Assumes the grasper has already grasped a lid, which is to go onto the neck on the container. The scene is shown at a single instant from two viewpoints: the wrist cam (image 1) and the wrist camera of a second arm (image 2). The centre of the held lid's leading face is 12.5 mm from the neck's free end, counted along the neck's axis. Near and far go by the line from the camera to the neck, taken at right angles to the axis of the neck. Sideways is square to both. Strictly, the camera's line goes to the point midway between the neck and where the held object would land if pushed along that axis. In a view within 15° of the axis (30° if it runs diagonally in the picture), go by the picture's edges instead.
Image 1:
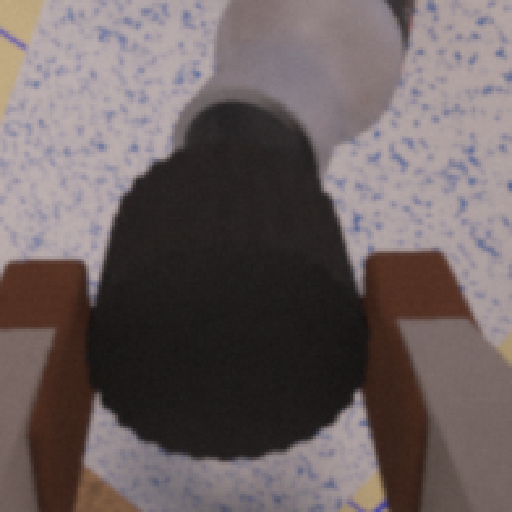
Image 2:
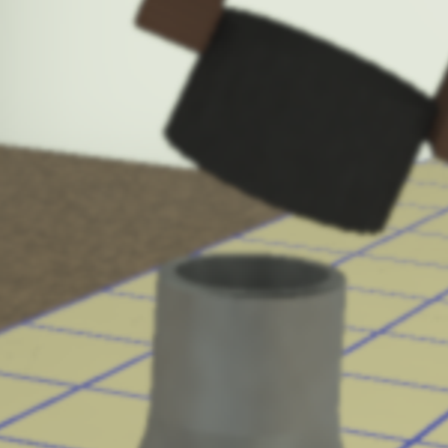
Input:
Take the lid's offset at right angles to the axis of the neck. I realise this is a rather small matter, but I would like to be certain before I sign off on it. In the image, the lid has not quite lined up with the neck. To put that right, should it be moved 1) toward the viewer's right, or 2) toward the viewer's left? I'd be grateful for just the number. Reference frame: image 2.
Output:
2

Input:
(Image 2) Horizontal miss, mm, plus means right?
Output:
2 mm

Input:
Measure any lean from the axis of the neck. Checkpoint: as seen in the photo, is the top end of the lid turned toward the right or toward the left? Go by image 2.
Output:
right

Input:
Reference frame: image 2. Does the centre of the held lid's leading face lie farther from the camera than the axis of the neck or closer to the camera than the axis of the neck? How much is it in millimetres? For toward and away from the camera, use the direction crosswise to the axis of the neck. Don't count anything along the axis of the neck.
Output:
3 mm closer

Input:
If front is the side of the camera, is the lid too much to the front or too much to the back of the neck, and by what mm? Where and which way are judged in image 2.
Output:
Too much to the front, 3 mm.
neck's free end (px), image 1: (243, 160)
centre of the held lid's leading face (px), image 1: (226, 239)
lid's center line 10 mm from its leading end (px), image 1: (227, 302)
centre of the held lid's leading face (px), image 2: (273, 180)
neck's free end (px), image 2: (252, 272)
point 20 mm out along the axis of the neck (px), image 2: (261, 116)
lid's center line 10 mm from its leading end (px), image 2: (307, 108)
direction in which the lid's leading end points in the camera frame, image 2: [-0.42, 0.91, 0.04]
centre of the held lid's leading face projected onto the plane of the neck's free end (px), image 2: (268, 279)
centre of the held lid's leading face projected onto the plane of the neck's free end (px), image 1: (255, 183)

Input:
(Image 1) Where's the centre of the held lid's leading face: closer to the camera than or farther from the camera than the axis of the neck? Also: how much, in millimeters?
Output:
2 mm farther

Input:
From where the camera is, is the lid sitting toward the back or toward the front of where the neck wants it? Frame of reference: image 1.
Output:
back

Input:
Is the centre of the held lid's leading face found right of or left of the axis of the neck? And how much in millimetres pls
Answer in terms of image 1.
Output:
3 mm right
